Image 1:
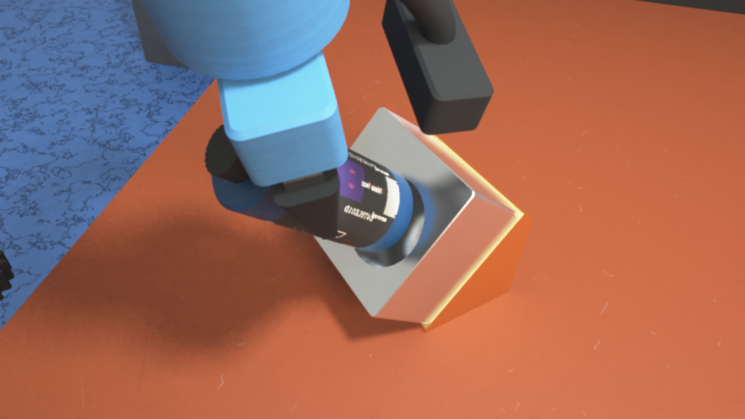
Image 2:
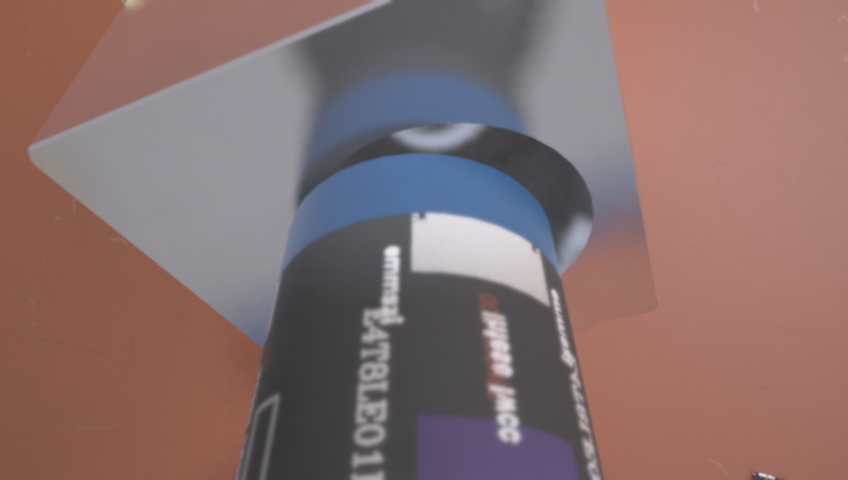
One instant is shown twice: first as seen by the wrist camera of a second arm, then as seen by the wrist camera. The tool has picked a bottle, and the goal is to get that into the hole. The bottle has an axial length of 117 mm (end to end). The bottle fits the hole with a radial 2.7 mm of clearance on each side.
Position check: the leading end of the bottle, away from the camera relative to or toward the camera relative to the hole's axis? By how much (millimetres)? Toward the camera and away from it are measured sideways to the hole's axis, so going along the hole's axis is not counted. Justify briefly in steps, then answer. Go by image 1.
Image 1: leading end at x=379, y=211, hole at x=385, y=220
Image 2: leading end at x=420, y=247, hole at x=450, y=235
Let g be the gap along the axis, d the offset away from image 1's camera, and s the offset downward in image 1
s ≈ -4.3 mm
In image 1 it looks 5.1 mm out along the axis: 0.64 g + 0.77 d + 0.01 s = 5.1
In image 2 it looks -6.1 mm across the axis (right is positive): -0.74 d + 0.67 s = -6.1
Solving: g = 2.8 mm, d = 4.4 mm
Answer: 4.4 mm away
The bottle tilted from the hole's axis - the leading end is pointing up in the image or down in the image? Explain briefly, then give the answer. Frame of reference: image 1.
Leading end at x=379, y=211
50 mm back along its center line: x=323, y=188
If it were straight, that would be at x=321, y=191
The difference has a component of 2.6 px up in the image
At about 1.88 px/mm, that's 2.6 / 1.88 = 1.4 mm
Its back end leans asin(1.4 / 50) = 2° that way, so its leading end points down in the image
Answer: down
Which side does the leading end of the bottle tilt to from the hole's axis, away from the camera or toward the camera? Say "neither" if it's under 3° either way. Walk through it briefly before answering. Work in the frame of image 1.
Leading end at x=379, y=211
50 mm back along its center line: x=323, y=188
If it were straight, that would be at x=321, y=191
The difference has a component of 1.0 px toward the camera
At about 1.29 px/mm, that's 1.0 / 1.29 = 0.8 mm
Its back end leans asin(0.8 / 50) = 1° that way, so its leading end points away from the camera
Answer: neither
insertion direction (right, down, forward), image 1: [0.63, 0.22, 0.74]
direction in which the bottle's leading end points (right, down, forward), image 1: [0.61, 0.24, 0.75]
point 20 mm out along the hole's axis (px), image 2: x=455, y=321
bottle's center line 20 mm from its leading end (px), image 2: x=420, y=334
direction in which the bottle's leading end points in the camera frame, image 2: [0.00, -0.74, 0.68]
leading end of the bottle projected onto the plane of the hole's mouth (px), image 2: x=419, y=236
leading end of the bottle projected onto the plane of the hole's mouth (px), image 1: x=382, y=212
